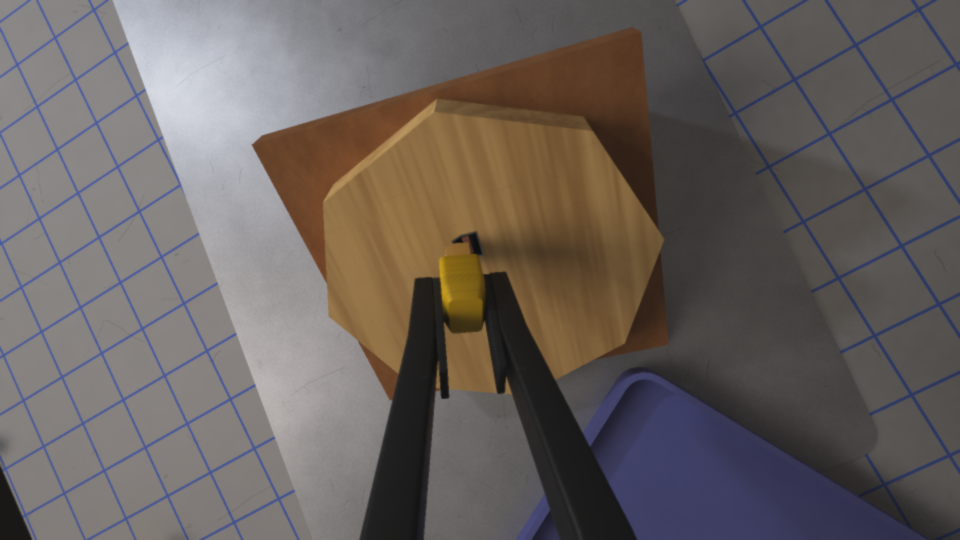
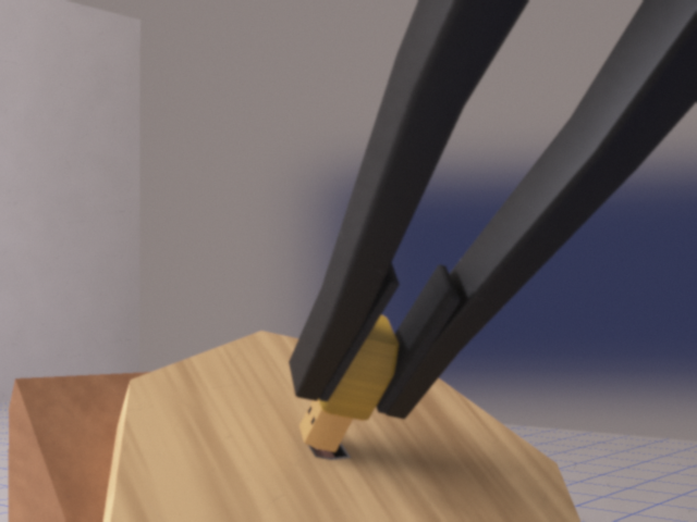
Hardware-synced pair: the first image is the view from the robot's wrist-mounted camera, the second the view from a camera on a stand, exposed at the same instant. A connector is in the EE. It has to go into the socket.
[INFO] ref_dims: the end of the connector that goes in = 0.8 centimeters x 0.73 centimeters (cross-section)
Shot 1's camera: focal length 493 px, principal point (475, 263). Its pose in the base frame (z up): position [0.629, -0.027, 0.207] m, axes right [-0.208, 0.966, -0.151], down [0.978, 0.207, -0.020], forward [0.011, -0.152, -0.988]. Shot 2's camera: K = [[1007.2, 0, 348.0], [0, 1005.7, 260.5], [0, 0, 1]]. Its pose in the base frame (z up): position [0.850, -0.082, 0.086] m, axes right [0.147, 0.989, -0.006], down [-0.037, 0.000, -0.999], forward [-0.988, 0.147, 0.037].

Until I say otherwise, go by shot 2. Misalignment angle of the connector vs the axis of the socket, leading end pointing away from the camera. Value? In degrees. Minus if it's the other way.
-3
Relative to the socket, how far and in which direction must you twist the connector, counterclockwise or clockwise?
Twist it 15° counterclockwise.
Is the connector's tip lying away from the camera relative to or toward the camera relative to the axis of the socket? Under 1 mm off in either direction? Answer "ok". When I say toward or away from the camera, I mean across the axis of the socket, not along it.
toward
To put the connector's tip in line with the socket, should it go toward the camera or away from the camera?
away
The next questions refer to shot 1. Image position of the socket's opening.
(467, 246)
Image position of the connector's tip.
(456, 253)
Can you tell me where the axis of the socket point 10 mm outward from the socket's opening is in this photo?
(467, 263)
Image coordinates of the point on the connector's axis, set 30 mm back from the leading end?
(465, 313)
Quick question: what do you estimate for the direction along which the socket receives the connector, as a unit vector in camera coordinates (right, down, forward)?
[0.00, -0.54, 0.84]
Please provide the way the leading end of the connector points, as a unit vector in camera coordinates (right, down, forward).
[-0.11, -0.54, 0.83]
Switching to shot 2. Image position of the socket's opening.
(325, 445)
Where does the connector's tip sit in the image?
(316, 437)
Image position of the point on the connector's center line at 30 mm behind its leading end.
(372, 330)
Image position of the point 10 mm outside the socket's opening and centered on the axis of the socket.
(339, 411)
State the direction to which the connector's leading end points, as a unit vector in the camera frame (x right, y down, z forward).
[-0.41, 0.82, 0.41]
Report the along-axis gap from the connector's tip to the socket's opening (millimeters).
3 mm
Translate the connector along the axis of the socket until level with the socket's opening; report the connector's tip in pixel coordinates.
(312, 447)
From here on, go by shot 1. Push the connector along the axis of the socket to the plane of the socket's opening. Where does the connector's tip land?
(457, 249)
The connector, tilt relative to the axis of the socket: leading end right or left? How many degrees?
left, 6°
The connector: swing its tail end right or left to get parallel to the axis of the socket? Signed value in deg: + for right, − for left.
-6
